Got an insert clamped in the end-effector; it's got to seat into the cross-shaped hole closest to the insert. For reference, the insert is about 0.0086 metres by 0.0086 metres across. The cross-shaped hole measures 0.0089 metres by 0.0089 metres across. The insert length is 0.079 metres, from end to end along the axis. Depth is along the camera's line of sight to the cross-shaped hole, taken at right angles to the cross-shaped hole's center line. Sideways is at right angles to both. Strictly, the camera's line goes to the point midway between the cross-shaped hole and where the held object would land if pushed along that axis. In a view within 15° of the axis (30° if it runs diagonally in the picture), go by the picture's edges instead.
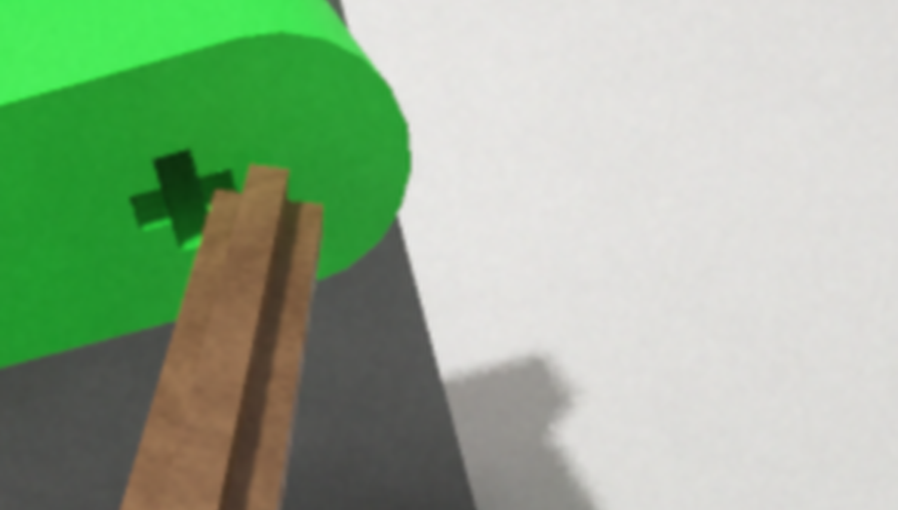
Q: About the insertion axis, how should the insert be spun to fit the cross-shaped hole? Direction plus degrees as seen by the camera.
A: CCW 15°
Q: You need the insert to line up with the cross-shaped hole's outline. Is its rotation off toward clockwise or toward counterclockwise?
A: It's off toward clockwise.
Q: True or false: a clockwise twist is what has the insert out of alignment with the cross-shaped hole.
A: True
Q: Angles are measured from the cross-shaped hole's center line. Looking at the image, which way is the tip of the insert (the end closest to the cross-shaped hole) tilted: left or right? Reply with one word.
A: right
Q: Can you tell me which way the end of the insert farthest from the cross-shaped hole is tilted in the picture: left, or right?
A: Left
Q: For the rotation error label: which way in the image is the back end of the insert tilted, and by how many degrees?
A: Left, 19°
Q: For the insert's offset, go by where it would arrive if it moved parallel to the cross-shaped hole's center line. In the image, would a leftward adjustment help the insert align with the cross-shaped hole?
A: Yes
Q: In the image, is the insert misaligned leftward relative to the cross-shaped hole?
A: No
